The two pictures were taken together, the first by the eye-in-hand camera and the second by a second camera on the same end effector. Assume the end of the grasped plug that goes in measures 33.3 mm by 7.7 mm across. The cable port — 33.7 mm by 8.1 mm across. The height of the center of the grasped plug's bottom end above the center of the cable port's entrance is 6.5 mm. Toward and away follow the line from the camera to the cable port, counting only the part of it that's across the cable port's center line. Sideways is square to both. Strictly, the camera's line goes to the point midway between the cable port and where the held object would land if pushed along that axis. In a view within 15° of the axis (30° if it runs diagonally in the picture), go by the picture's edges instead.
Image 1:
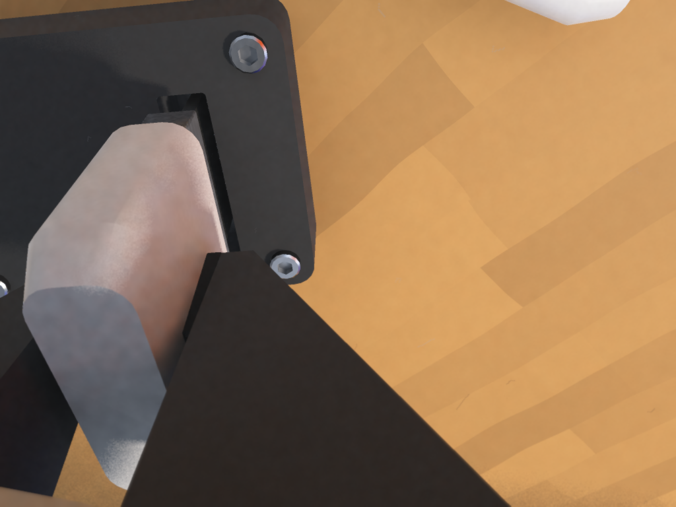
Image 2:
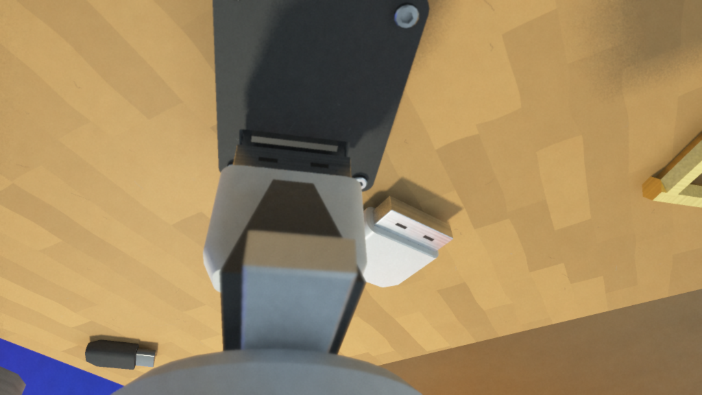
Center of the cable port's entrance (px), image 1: (203, 186)
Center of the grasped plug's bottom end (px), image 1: (195, 205)
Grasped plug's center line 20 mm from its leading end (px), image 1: (168, 276)
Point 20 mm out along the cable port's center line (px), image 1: (178, 250)
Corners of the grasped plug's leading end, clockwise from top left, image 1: (146, 113), (195, 109), (236, 281), (195, 284)
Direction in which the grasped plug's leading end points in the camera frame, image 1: [0.00, -0.58, 0.82]
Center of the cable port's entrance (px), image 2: (294, 145)
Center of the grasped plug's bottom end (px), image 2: (293, 159)
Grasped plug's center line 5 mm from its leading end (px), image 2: (292, 171)
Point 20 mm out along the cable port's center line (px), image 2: (291, 193)
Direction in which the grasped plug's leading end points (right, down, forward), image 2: [-0.04, -0.73, 0.68]
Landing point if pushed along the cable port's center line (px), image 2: (294, 145)
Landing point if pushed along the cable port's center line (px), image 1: (203, 187)
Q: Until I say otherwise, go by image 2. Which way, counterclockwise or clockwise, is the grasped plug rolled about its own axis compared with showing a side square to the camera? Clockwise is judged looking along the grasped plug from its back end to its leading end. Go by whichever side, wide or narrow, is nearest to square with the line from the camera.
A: Clockwise
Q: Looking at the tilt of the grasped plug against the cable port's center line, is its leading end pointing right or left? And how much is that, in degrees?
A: 0 degrees
